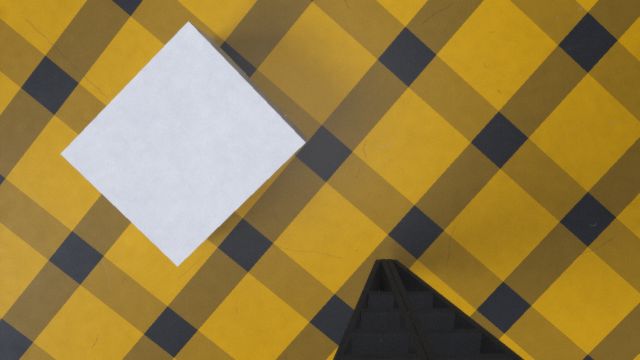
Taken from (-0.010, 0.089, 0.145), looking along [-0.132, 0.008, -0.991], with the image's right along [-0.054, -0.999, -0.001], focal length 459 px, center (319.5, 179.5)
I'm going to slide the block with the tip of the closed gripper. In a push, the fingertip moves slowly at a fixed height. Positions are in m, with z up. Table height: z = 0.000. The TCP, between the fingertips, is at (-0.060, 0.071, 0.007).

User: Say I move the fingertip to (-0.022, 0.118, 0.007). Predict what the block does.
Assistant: It slides along with almost no turn.

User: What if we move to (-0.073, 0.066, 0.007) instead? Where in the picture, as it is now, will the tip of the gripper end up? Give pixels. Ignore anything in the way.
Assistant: (402, 313)
